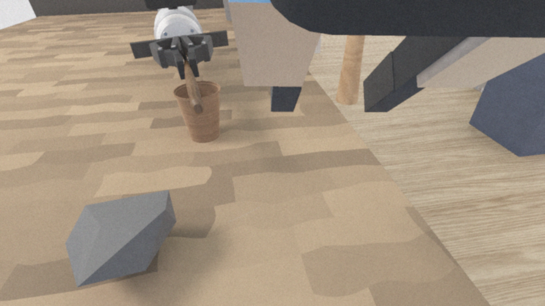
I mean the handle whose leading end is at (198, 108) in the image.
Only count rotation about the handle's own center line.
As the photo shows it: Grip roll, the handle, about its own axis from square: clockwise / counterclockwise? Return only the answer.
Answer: Counterclockwise
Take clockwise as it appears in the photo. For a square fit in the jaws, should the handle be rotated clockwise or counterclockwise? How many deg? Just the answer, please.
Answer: 11° clockwise
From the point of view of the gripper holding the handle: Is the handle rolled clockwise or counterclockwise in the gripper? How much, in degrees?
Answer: 11° clockwise
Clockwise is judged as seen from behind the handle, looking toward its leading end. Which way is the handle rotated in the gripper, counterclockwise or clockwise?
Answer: Clockwise
